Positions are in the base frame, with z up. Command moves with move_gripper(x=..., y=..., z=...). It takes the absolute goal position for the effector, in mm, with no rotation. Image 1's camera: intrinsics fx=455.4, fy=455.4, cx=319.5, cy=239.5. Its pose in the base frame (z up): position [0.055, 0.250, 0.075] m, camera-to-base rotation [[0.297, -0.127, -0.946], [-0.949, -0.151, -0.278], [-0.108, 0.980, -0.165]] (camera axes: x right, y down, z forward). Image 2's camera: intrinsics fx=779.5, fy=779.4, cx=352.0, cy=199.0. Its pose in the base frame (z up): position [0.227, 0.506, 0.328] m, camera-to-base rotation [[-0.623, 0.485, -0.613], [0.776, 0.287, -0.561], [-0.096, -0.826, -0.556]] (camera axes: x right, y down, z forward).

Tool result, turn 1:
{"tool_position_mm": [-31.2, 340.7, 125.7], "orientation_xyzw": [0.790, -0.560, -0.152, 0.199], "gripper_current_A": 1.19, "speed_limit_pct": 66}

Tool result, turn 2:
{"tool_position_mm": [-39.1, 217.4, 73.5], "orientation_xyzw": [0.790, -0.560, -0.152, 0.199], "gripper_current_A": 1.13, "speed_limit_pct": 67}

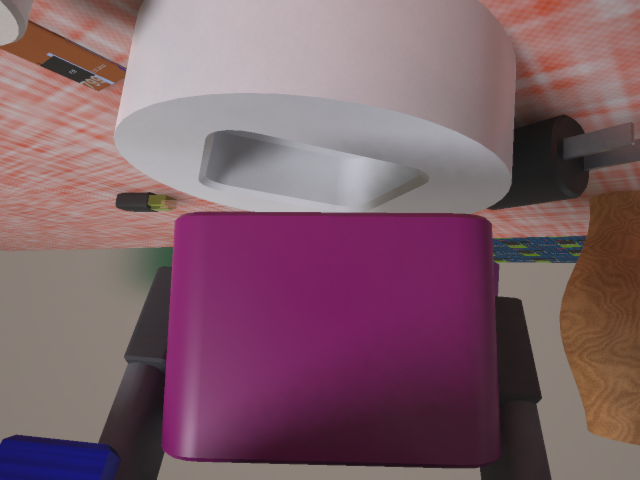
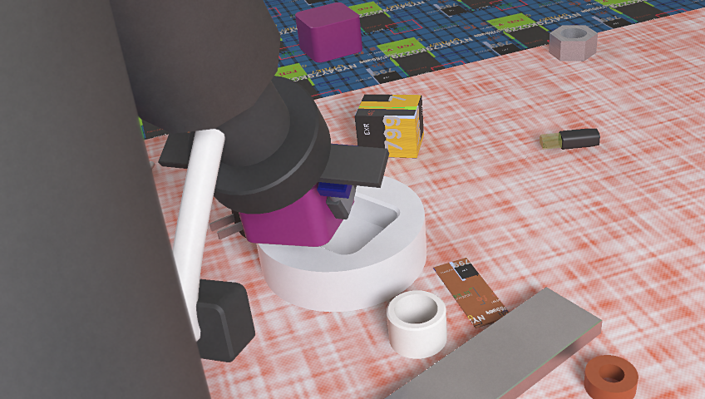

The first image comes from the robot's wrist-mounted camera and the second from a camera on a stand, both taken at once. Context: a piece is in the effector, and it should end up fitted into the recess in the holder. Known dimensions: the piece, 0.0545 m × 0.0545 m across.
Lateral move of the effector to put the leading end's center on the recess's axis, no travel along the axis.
move_gripper(x=-75.5, y=216.7, z=73.5)

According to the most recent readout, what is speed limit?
67%

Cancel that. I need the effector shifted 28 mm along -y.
move_gripper(x=-39.1, y=189.4, z=73.5)
